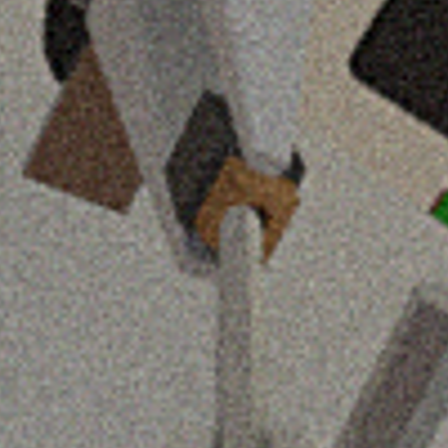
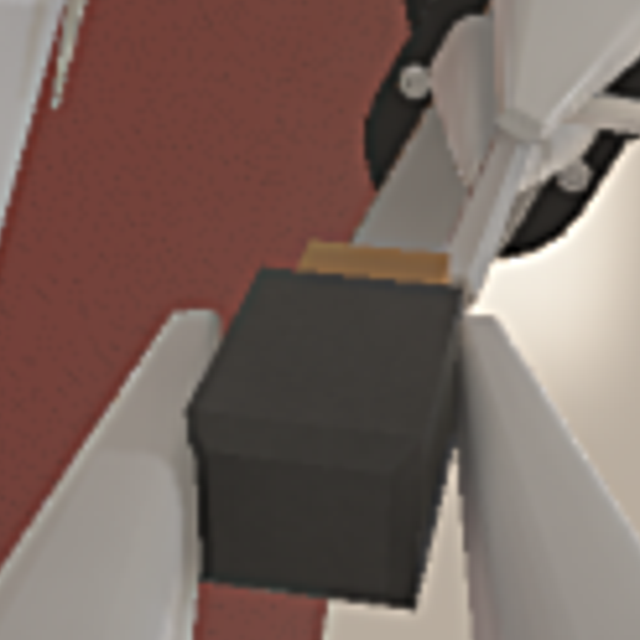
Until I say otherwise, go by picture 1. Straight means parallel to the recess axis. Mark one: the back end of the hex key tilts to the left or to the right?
left
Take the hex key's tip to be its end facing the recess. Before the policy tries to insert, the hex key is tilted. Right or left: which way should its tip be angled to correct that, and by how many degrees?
Left, 7 degrees
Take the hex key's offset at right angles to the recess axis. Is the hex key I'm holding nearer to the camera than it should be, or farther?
It's nearer than it should be.
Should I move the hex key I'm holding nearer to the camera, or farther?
I should move it farther.
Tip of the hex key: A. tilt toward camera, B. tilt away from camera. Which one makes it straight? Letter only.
A
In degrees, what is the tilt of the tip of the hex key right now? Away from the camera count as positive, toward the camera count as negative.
+7°
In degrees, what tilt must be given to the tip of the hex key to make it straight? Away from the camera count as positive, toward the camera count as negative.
-7°
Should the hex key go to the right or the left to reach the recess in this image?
The right
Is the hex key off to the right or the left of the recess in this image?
The left
